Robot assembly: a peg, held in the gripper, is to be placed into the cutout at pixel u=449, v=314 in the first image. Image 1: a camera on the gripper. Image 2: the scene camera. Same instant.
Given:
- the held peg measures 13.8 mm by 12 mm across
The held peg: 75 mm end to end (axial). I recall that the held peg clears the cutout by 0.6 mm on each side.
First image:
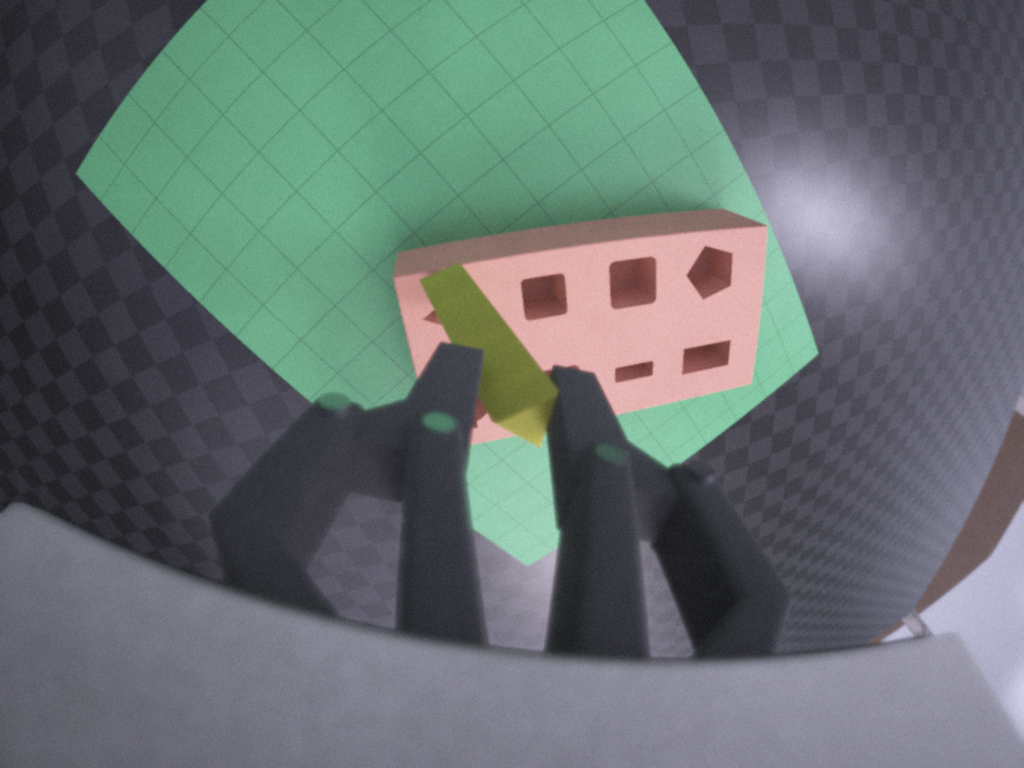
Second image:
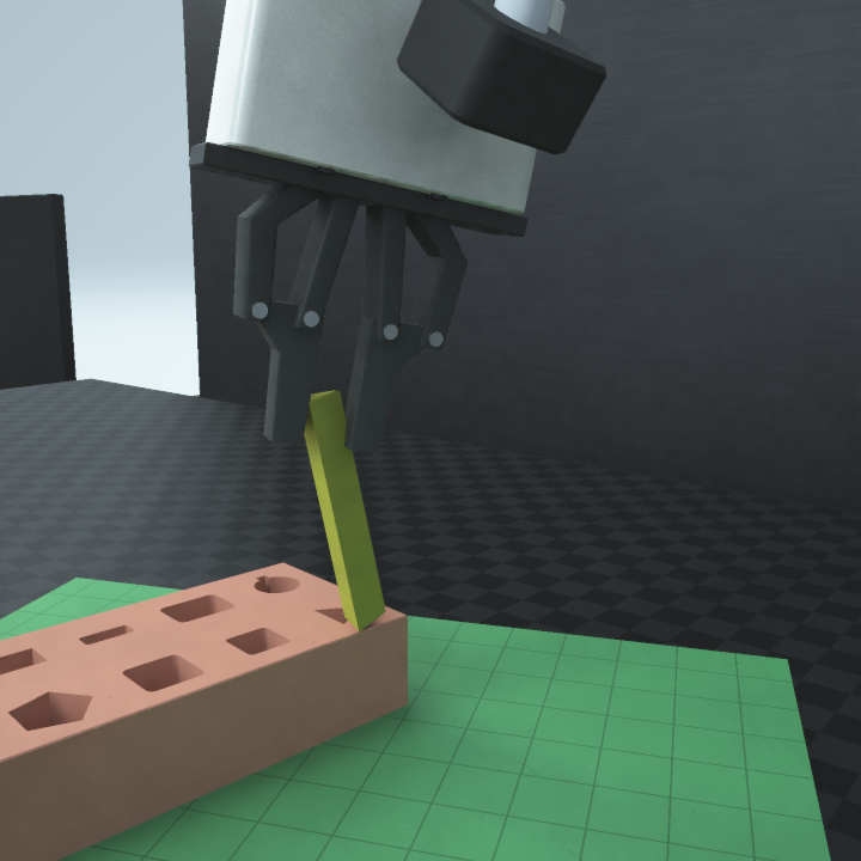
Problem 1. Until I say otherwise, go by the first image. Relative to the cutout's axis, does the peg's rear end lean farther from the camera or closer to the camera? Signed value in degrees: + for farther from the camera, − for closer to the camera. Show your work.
Tip at (443, 281)
50 mm back along its center line: (491, 358)
If it were straight, that would be at (452, 349)
The difference has a component of 16.9 px farther from the camera
At about 3.95 px/mm, that's 16.9 / 3.95 = 4.3 mm
Its rear end leans asin(4.3 / 50) = 5° that way, so its tip points closer to the camera
Answer: 5
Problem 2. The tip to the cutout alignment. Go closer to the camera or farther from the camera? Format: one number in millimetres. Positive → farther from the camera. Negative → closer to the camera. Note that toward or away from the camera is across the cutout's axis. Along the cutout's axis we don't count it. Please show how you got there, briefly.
The first image: tip at (443, 281), cutout at (449, 314)
The second image: tip at (363, 621), cutout at (339, 613)
Let g be the gap along the axis, d the offset away from the first image's camera, and s the offset to the right in the first image
s ≈ -0.6 mm
In the first image it looks -10.7 mm out along the axis: 0.37 g + 0.93 d = -10.7
In the second image it looks -2.6 mm out along the axis: 0.92 g + 0.31 d - 0.22 s = -2.6
Solving: g = 1.0 mm, d = -11.9 mm
Answer: 11.9
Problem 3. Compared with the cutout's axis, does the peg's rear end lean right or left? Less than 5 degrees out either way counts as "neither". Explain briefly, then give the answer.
Tip at (443, 281)
50 mm back along its center line: (491, 358)
If it were straight, that would be at (452, 349)
The difference has a component of 37.6 px right
At about 4.42 px/mm, that's 37.6 / 4.42 = 8.5 mm
Its rear end leans asin(8.5 / 50) = 10° that way, so its tip points left
Answer: right
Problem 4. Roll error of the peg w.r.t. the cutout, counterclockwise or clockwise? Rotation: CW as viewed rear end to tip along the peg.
clockwise
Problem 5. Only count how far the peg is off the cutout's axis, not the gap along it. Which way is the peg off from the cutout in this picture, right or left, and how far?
Left, 0.6 mm
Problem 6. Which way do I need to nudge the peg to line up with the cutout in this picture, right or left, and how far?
Right, 0.6 mm
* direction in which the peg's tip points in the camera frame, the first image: [-0.34, -0.53, 0.78]
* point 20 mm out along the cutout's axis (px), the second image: (339, 555)
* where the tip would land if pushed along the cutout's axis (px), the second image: (363, 623)
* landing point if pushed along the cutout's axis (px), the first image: (443, 280)
